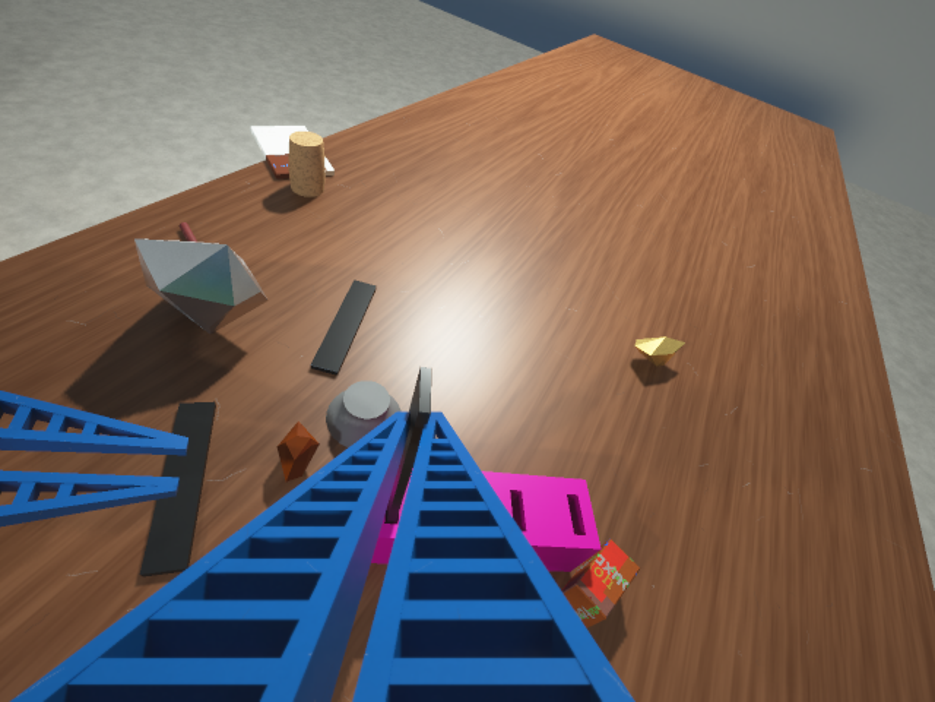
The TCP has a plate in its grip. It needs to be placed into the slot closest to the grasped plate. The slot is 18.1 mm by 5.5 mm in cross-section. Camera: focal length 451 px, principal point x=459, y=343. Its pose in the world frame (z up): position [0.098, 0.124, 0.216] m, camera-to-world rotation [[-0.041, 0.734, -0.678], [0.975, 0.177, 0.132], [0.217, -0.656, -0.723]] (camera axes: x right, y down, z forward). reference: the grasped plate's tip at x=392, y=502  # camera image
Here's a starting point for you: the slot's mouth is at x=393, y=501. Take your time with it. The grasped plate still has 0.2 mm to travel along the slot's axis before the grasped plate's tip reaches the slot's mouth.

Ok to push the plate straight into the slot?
Yes. It's lined up and straight, so push it straight in.
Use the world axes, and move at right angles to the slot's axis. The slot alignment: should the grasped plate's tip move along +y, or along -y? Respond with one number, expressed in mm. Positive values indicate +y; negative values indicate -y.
0
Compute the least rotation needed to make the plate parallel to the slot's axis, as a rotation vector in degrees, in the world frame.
[0, 0, 0]
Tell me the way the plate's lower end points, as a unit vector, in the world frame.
[0.00, -0.01, -1.00]
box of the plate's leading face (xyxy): [386, 483, 398, 521]
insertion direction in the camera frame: [-0.22, 0.66, 0.72]
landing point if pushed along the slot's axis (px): x=392, y=502
